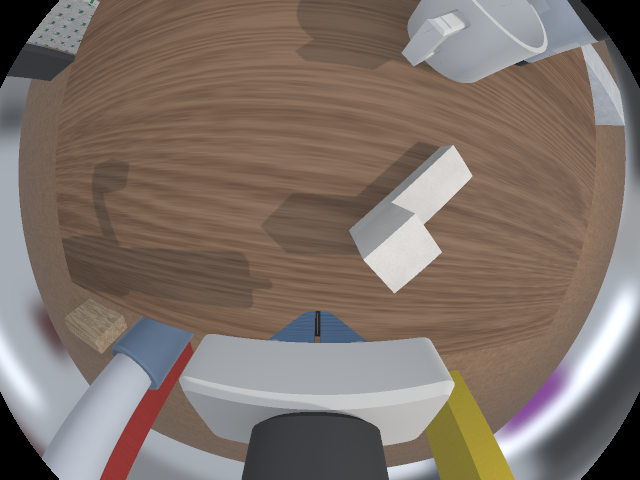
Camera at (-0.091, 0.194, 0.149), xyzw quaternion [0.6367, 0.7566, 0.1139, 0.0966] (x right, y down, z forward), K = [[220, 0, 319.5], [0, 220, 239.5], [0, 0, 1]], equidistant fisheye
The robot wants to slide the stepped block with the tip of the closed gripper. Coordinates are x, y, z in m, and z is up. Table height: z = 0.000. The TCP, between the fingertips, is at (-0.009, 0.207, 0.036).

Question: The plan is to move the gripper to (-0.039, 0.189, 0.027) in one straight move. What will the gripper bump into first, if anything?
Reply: Nothing
